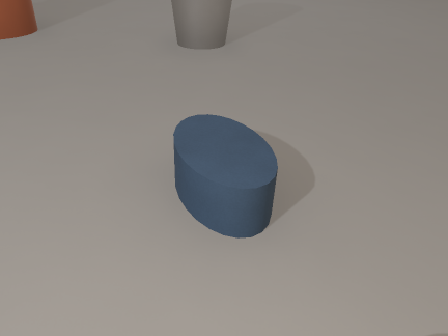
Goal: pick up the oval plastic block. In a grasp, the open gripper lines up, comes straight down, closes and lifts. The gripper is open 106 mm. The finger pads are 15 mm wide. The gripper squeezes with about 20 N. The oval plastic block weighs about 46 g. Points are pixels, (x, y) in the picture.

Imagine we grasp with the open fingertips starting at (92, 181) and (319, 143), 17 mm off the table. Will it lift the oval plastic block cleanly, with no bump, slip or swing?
Yes
